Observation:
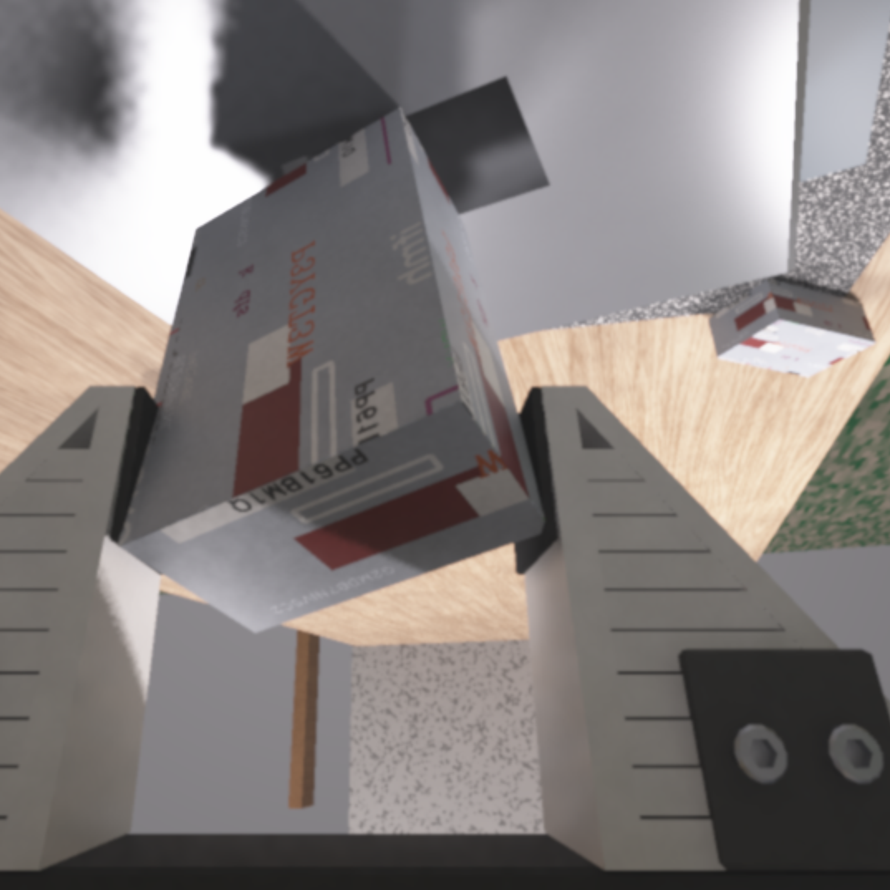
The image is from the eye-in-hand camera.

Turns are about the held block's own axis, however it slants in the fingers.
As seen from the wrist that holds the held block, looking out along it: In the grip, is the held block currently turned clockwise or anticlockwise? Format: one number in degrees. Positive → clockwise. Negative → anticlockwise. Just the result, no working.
-29.3

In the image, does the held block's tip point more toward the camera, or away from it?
away
